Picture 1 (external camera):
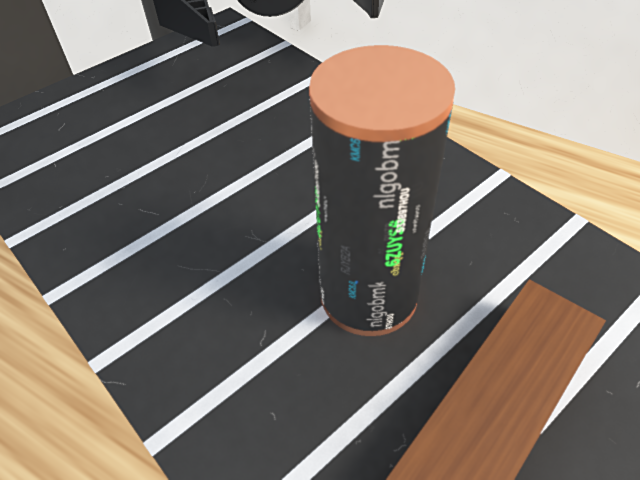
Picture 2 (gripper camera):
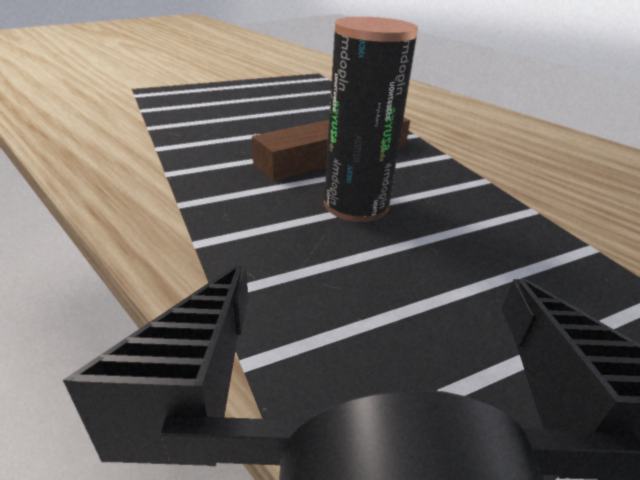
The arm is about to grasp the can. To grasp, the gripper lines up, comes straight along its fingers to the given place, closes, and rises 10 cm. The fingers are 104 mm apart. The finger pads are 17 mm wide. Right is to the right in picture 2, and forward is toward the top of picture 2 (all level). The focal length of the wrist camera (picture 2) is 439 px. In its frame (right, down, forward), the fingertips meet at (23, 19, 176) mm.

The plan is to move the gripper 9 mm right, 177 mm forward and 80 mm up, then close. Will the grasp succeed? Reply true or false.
false

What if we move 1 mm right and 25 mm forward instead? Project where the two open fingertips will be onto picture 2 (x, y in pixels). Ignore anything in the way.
(257, 244) and (489, 255)

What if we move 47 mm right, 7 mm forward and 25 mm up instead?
(369, 226) and (639, 238)

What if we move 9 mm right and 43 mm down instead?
(272, 354) and (498, 364)

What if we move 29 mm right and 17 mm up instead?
(323, 252) and (595, 264)
